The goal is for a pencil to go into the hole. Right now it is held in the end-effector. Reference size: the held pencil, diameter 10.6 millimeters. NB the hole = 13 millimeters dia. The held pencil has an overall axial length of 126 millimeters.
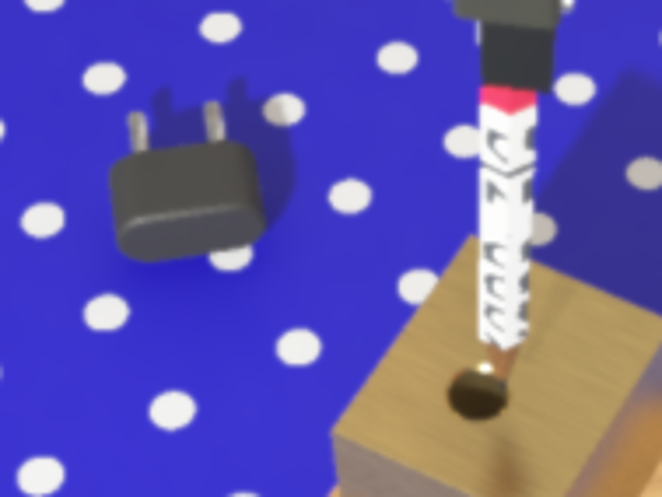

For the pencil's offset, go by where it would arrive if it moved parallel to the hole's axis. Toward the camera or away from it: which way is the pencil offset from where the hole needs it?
Toward
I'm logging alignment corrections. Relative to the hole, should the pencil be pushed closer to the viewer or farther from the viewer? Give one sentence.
It should be pushed farther from the viewer.
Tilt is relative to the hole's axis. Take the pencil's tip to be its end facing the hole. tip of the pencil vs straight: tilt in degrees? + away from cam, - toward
+4°
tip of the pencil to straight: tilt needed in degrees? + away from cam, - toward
-4°
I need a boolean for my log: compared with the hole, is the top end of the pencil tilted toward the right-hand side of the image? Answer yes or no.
yes
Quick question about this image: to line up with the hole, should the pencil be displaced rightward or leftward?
It should be displaced leftward.
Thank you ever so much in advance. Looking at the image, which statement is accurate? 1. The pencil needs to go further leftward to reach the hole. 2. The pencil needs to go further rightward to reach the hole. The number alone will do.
1
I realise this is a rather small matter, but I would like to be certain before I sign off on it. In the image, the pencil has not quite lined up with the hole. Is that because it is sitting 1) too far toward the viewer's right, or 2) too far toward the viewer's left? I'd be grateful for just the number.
1
